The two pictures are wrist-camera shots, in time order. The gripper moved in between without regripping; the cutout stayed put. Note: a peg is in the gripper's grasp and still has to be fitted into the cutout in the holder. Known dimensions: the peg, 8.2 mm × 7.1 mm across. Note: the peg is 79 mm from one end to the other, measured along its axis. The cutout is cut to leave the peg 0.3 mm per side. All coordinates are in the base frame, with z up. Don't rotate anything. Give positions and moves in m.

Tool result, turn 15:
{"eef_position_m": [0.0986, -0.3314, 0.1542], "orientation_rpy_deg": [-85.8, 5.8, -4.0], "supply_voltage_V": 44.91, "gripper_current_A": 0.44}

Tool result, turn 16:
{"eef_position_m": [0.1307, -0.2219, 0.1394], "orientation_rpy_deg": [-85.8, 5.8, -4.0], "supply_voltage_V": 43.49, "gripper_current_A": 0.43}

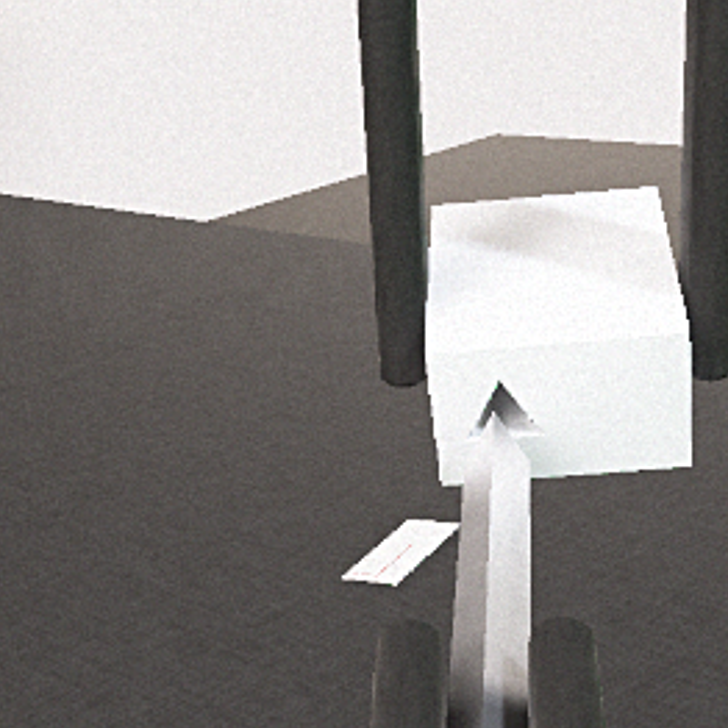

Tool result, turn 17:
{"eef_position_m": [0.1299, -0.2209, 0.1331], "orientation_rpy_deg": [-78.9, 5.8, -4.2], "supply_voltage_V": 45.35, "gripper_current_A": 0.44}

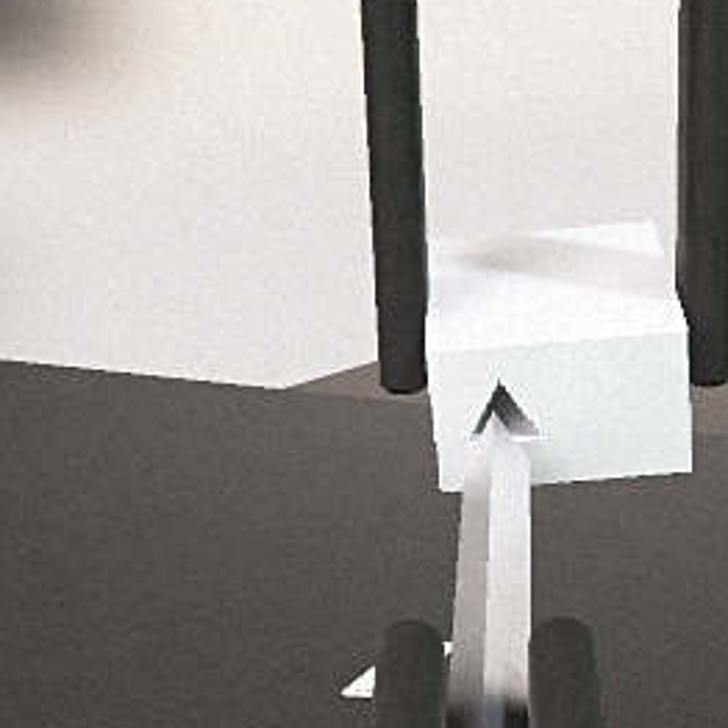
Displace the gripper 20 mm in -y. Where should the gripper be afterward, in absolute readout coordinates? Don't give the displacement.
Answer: [0.1299, -0.2409, 0.1331]
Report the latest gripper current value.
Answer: 0.44 A
